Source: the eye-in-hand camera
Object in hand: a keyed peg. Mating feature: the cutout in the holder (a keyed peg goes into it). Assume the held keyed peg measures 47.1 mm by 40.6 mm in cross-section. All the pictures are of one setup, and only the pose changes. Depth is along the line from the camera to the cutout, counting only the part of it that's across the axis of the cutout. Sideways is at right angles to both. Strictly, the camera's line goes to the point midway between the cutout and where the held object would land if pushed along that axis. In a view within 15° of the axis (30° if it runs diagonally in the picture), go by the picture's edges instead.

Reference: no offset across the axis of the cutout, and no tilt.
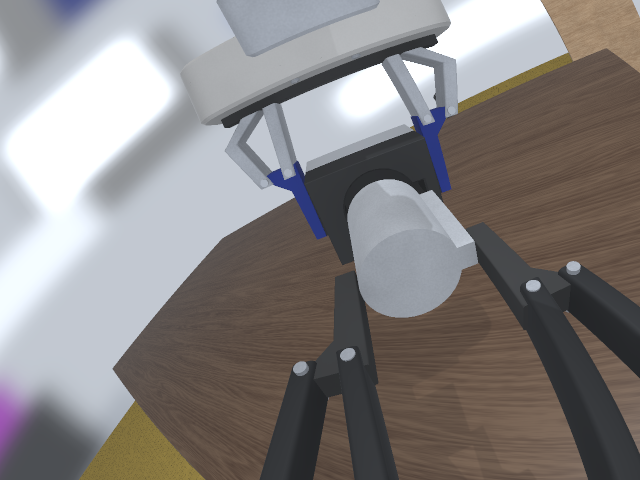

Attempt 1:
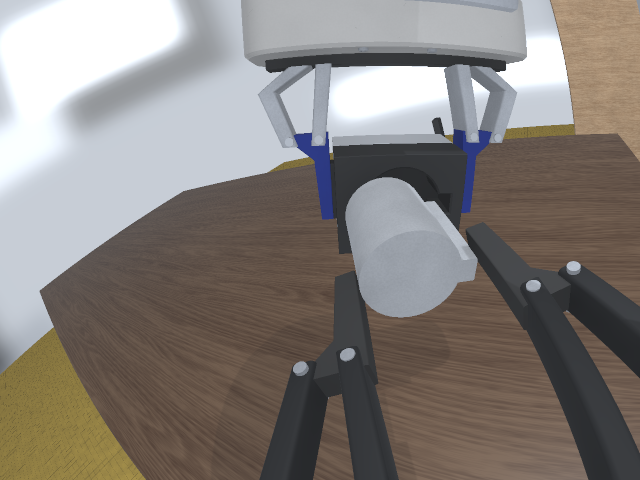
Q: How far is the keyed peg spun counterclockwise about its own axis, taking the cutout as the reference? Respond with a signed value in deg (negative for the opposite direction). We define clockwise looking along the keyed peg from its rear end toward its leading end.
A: 2

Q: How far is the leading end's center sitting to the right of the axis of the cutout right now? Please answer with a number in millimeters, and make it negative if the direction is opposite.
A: -10
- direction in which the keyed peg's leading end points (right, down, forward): [-0.03, -0.51, 0.86]

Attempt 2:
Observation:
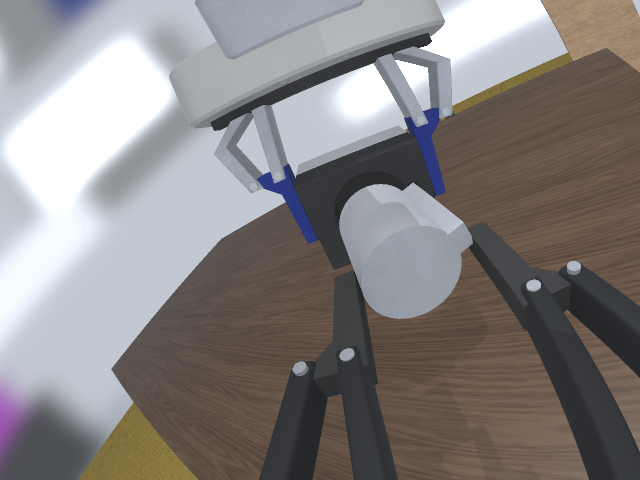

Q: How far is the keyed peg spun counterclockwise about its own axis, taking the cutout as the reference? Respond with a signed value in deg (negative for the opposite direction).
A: 16

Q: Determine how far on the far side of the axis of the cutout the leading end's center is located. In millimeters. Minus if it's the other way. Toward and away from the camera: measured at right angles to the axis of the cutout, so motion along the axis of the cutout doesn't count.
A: 3

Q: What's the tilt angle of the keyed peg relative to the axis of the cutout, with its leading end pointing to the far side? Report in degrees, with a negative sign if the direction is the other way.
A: 1
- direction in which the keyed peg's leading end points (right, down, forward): [-0.09, -0.42, 0.90]

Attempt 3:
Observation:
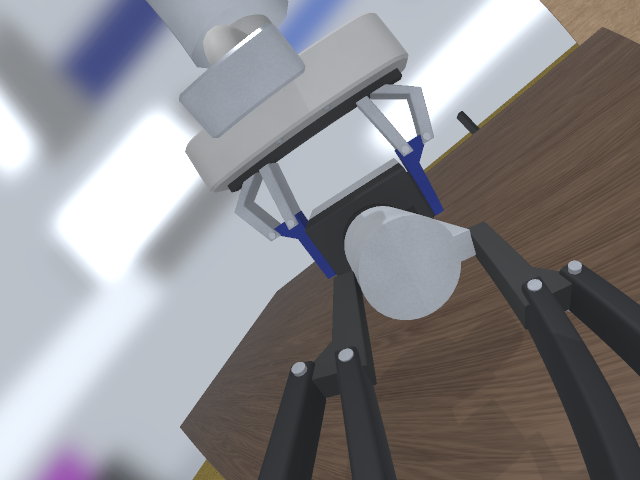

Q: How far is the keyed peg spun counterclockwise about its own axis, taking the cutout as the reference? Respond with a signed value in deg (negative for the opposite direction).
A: -12

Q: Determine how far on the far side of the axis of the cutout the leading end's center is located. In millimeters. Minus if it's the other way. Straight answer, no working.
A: -5

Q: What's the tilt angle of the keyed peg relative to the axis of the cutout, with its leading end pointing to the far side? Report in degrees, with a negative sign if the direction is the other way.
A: 10

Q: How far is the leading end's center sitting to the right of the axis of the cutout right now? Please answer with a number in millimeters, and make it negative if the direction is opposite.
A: 1
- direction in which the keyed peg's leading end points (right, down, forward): [-0.02, -0.16, 0.99]

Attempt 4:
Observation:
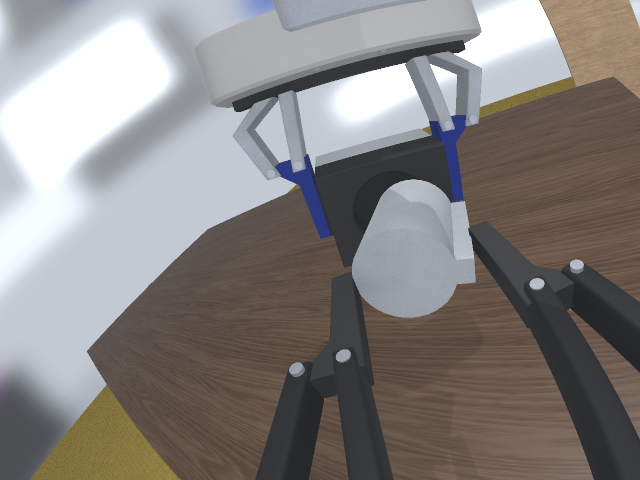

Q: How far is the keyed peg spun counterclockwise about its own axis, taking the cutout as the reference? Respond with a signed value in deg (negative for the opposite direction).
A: 0

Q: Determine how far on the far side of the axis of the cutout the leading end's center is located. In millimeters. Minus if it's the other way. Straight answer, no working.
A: 6

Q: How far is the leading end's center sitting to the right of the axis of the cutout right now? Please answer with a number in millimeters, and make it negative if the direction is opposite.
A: 8
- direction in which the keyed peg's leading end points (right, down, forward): [0.32, -0.48, 0.82]

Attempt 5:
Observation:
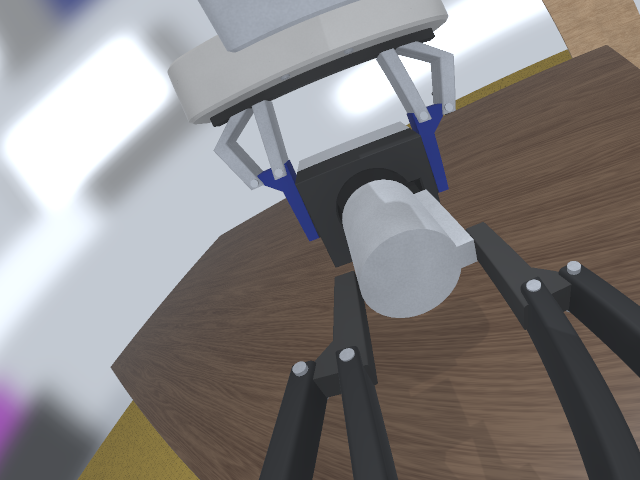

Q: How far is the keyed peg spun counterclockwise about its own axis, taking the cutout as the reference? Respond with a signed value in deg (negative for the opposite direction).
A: 0

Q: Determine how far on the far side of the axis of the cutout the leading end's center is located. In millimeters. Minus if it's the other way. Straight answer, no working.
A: 3

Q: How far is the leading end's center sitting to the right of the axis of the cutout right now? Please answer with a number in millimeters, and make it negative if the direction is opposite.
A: 1
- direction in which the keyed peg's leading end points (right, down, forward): [-0.06, -0.48, 0.88]

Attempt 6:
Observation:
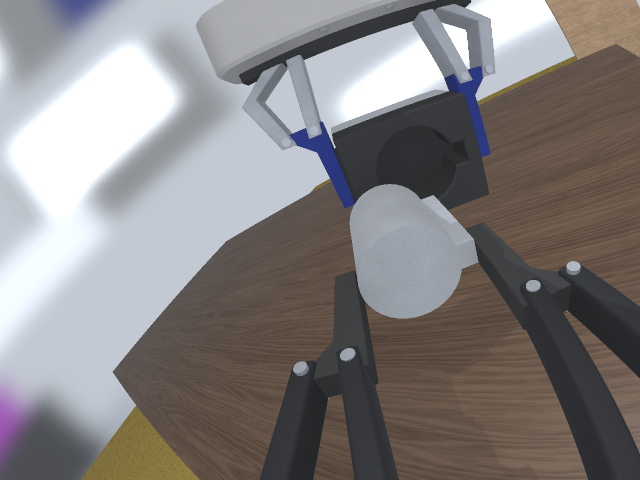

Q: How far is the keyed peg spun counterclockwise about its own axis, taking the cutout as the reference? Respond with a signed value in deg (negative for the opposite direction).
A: 0

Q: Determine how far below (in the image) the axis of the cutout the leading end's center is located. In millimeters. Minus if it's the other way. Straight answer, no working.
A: 29

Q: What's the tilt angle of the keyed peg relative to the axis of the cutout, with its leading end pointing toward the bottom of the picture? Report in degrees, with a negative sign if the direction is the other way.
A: 2

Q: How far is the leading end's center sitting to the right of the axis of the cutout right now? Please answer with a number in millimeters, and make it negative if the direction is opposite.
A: -13
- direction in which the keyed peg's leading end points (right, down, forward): [0.03, -0.43, 0.90]

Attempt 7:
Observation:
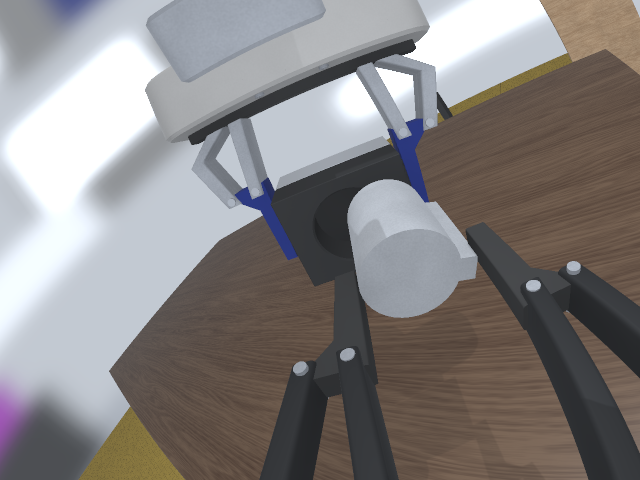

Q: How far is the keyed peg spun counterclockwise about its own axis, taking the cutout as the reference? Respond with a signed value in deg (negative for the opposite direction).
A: -15

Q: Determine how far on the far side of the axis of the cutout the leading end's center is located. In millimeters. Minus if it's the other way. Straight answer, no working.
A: 0

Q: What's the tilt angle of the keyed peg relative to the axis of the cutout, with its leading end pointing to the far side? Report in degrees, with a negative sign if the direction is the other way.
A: 0

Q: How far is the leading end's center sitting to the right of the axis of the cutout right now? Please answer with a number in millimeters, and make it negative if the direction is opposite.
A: 18
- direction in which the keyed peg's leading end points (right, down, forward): [0.00, -0.48, 0.88]
